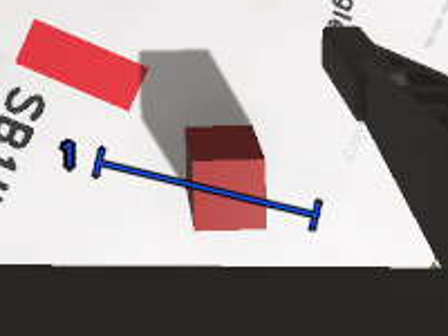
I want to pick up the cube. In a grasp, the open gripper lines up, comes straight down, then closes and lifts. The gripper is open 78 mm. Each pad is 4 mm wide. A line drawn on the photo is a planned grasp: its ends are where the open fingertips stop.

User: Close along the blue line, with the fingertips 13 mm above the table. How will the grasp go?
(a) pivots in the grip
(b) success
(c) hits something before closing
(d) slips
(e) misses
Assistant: b
